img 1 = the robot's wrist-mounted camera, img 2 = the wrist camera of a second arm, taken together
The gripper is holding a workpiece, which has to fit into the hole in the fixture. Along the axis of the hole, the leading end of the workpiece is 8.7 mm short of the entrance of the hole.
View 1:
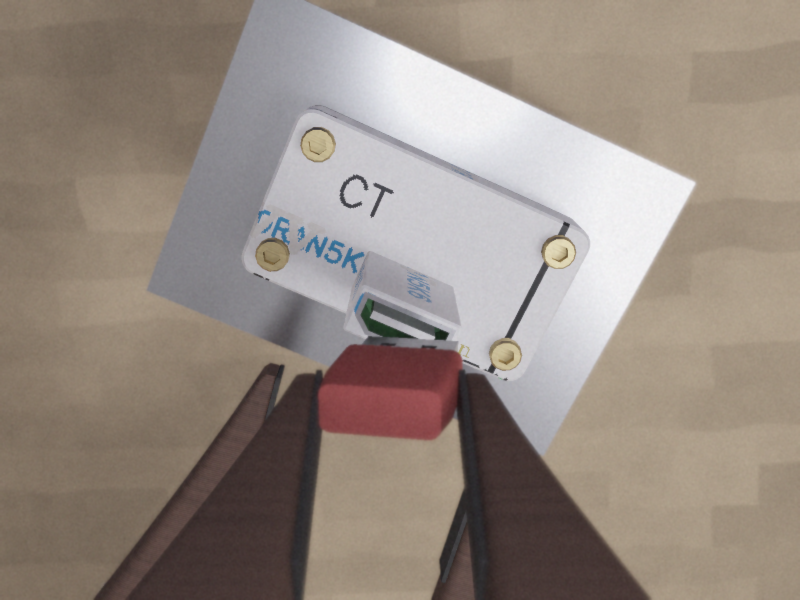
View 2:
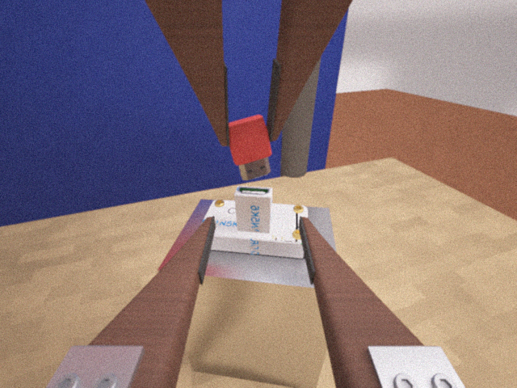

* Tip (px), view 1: (412, 352)
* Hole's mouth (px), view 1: (402, 329)
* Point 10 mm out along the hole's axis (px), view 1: (402, 350)
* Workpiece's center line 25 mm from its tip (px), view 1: (381, 408)
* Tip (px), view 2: (256, 175)
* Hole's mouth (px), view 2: (253, 190)
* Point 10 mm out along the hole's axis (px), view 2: (253, 173)
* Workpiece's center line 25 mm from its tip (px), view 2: (244, 123)
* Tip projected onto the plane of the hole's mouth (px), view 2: (257, 191)
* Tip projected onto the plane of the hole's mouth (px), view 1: (412, 333)

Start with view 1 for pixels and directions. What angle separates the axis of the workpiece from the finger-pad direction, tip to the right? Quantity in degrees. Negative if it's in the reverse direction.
10

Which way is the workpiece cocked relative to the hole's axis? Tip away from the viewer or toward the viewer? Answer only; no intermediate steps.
Away

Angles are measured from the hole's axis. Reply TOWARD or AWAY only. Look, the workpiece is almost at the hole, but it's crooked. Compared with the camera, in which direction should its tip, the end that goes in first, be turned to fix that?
TOWARD

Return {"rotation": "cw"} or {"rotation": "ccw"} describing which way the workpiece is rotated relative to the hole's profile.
{"rotation": "ccw"}

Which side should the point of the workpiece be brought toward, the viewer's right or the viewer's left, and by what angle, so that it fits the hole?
The viewer's left, 10°

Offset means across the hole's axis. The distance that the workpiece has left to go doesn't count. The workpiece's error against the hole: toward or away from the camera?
Away

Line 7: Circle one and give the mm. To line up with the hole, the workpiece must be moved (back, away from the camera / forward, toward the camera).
Forward, toward the camera, 0.8 mm

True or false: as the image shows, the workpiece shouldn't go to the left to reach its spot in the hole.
False

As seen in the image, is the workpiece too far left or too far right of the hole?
Too far right

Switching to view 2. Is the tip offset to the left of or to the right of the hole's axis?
Right

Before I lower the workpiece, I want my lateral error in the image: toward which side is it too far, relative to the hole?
The right.
